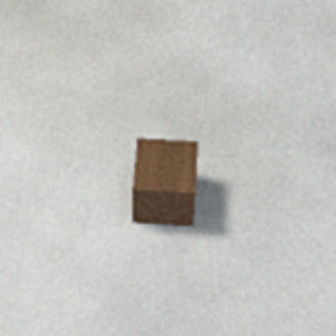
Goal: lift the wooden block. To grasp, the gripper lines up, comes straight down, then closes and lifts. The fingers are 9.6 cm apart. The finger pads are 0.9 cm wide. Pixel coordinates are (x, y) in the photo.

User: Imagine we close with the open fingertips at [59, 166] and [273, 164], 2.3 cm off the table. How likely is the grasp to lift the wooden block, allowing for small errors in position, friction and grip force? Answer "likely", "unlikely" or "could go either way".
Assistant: could go either way
